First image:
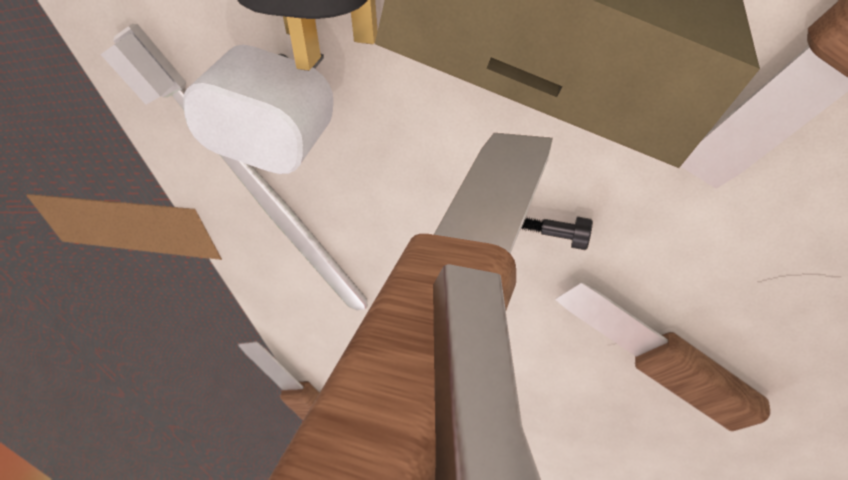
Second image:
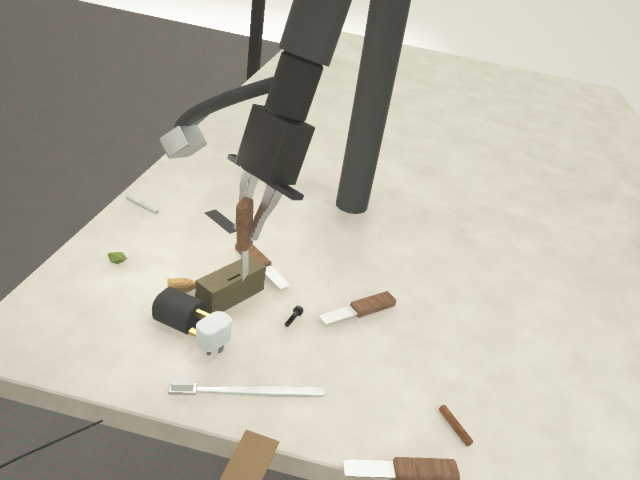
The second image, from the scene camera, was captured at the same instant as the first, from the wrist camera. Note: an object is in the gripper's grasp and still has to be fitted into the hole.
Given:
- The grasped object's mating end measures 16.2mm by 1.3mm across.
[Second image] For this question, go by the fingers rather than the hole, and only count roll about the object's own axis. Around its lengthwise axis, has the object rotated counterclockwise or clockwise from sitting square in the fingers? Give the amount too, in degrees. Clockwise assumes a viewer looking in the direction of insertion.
Counterclockwise, 27°

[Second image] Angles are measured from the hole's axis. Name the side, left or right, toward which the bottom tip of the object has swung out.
right

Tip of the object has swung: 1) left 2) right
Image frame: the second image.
2

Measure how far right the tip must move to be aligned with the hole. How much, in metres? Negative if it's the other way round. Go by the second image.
-0.0123

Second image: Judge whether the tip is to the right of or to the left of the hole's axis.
Right

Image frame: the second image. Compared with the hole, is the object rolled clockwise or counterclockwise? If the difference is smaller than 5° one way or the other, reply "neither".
Counterclockwise

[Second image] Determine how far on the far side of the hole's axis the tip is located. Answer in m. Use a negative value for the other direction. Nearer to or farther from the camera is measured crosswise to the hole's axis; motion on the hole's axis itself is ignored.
-0.0048

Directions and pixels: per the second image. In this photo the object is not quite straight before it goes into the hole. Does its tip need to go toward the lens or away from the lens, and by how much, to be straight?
Toward the lens, 4°

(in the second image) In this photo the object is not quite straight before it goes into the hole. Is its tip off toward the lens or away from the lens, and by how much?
Away from the lens, 4°
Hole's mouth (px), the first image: (524, 77)
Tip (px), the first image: (522, 136)
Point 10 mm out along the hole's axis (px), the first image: (517, 99)
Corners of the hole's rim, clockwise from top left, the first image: (490, 57), (562, 86), (557, 97), (486, 68)
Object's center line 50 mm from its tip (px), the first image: (455, 275)
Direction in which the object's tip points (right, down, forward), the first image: [0.37, -0.64, 0.67]
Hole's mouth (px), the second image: (234, 277)
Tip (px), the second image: (245, 277)
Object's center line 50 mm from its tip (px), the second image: (244, 242)
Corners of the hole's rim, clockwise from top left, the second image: (227, 279), (239, 273), (241, 275), (228, 281)
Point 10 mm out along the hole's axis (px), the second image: (234, 270)
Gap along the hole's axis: 0.0047 m
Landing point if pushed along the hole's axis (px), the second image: (244, 280)
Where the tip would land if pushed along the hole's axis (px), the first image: (525, 125)

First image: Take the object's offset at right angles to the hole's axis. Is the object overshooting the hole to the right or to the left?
right
